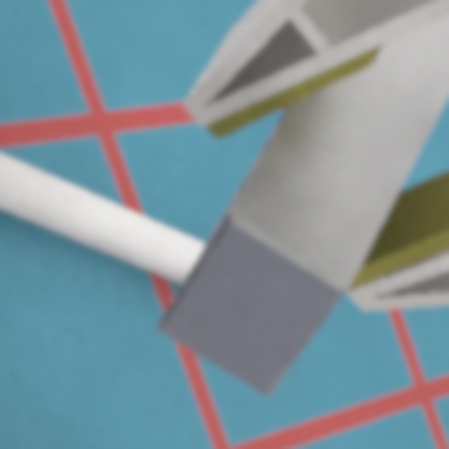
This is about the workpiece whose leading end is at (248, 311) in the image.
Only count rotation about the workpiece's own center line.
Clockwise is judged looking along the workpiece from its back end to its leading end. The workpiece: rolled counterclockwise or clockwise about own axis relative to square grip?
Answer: clockwise
